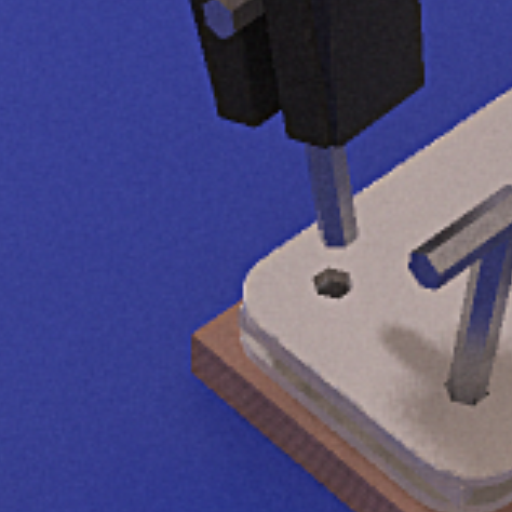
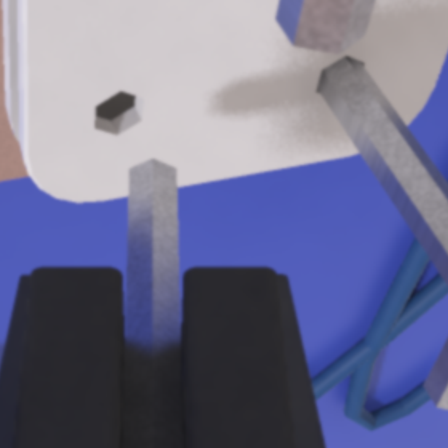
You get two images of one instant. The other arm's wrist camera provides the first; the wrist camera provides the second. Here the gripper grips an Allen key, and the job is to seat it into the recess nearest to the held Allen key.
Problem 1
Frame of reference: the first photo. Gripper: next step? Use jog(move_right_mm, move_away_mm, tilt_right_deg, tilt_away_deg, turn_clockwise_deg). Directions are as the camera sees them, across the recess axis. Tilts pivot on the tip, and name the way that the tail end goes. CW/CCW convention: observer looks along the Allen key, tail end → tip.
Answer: jog(-0.2, 0.8, 13, -13, 5)
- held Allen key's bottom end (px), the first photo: [339, 240]
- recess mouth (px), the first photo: [333, 283]
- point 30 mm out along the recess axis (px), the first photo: [348, 147]
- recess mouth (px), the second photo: [119, 113]
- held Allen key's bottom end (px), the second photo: [152, 176]
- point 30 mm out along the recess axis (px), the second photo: [204, 297]
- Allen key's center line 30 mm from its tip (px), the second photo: [152, 387]
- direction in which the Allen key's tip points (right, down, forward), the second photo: [0.04, -0.75, 0.66]
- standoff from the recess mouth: 11.0 mm
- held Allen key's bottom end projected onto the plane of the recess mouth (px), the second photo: [124, 115]
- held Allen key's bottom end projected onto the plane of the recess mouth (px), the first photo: [334, 287]
